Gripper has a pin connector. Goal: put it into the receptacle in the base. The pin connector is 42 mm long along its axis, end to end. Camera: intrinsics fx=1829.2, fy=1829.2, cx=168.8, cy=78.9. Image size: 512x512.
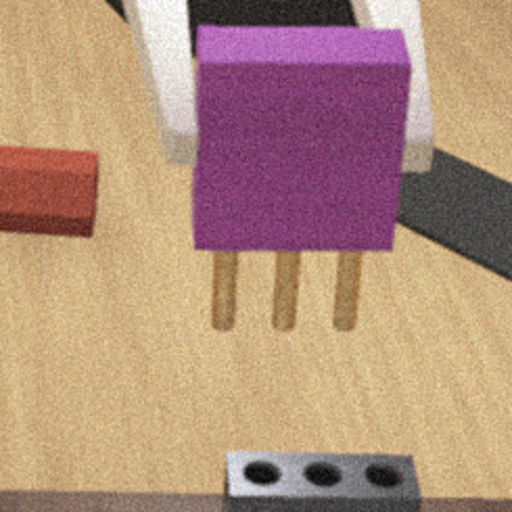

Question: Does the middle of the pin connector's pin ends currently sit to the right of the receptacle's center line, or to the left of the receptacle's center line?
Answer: left

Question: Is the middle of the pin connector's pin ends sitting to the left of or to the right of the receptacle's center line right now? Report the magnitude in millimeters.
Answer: 7 mm left

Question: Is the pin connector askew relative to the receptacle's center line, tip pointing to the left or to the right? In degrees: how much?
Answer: 1 degree right

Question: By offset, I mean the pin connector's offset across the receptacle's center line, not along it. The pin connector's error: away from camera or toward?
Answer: Away from the camera.

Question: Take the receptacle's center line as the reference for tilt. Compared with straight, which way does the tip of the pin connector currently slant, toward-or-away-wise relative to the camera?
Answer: Away from the camera

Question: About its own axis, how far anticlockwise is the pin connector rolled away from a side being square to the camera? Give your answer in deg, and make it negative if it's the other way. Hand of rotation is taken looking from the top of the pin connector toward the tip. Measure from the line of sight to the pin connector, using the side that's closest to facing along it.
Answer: +7

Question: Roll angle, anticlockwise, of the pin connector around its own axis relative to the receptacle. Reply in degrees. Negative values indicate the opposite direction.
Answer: 0
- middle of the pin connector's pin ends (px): [283, 324]
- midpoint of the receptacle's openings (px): [323, 474]
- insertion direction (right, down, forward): [-0.05, 0.89, 0.46]
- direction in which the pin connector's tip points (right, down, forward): [-0.02, 0.86, 0.51]
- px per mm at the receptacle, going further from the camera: 4.9
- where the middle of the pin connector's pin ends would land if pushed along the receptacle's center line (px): [274, 422]
